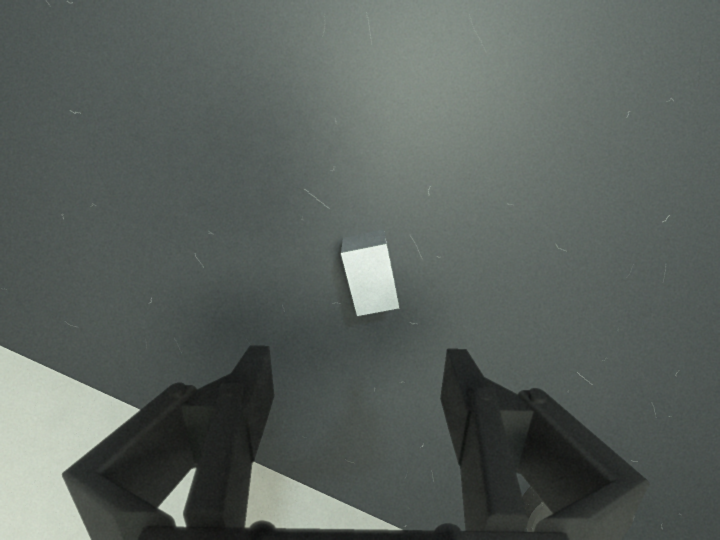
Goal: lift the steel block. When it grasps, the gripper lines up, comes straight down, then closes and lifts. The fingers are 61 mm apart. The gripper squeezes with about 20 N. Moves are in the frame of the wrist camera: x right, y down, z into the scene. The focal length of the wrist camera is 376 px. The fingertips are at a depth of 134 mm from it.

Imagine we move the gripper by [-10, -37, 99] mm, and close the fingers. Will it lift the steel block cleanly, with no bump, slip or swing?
No.

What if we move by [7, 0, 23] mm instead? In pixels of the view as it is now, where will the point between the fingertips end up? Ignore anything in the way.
[374, 358]

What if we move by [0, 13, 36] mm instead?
[358, 379]

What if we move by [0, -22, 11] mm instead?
[357, 309]

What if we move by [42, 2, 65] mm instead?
[438, 343]
